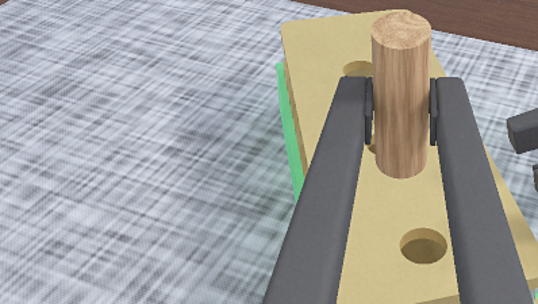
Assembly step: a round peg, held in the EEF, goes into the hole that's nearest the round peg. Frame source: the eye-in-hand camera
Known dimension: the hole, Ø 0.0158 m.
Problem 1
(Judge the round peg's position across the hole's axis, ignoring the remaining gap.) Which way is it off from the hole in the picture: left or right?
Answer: Left
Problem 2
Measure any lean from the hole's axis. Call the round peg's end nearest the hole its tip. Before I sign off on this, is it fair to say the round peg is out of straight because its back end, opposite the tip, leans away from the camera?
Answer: No
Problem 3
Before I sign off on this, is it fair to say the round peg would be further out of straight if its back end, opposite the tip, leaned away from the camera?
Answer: No
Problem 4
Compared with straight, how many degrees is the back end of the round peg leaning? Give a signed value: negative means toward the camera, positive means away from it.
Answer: -8°
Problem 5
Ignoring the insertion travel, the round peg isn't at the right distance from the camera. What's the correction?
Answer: Move it farther from the camera.
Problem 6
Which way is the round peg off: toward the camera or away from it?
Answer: Toward the camera, 4.1 mm.
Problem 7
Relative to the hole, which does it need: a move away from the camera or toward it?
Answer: away
